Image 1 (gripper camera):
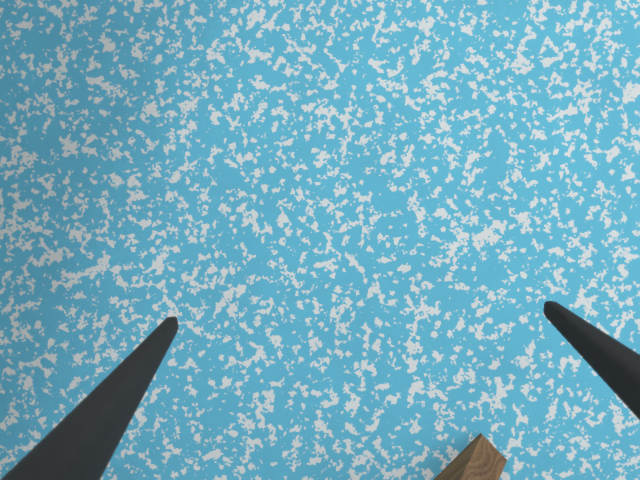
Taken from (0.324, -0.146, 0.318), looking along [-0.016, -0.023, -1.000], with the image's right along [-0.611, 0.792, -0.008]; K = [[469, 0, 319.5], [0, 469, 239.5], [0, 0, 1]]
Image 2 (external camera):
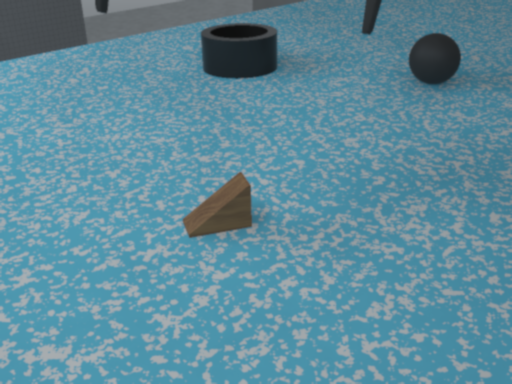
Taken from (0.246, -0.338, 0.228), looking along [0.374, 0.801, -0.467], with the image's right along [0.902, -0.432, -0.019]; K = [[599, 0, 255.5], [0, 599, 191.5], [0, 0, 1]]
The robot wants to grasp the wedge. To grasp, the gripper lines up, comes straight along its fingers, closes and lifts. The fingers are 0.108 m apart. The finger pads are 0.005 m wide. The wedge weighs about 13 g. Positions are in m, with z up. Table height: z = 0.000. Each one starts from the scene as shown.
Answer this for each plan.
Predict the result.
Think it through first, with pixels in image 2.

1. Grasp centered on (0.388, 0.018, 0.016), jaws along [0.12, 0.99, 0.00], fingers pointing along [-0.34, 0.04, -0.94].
Open fingertips: (207, 173) and (249, 240)
Their height above the table: 0.016 m
Way in: clear.
The fingers overlap it by 0.016 m from their tips.
Width at the pads: 0.023 m
Once gripped, the pads press on it head-on.
Weight: about 13 g
Center of mass: (224, 209)
The pads can hold that.
Answer: It's held firmly, and lifts cleanly.

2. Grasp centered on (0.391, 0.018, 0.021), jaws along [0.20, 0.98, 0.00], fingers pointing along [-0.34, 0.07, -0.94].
Open fingertips: (215, 166) and (246, 234)
Their height above the table: 0.021 m
Way in: clear.
The fingers overlap it by 0.011 m from their tips.
Width at the pads: 0.023 m
Once gripped, the pads press on it head-on.
Weight: about 13 g
Center of mass: (224, 209)
The pads can hold that.
Answer: It's held firmly, and lifts cleanly.
